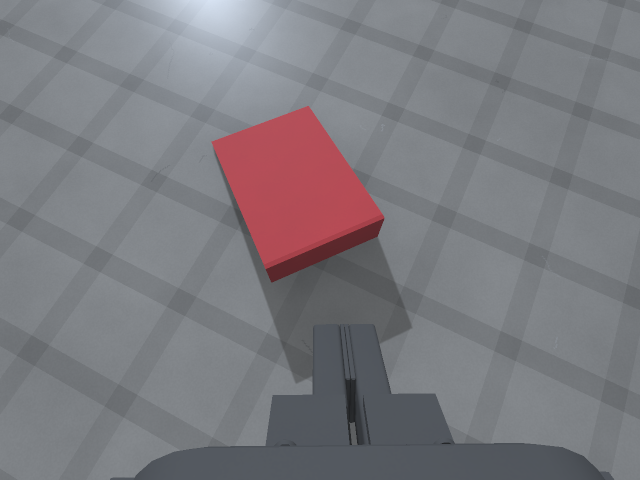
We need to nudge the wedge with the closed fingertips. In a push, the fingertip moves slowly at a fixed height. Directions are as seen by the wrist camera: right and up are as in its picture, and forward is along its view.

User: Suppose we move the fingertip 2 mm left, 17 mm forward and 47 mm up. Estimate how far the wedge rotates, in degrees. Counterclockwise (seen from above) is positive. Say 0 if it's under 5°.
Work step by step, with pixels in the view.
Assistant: The push goes from (343, 343) to (335, 223).
In the view, it goes mostly up.
The center of mass is at (299, 198). Projected to the push's height, it's at (298, 191).
The push's line passes right of the center of mass.
Pushing up, right of the center of mass, turns it counterclockwise.
Answer: 6
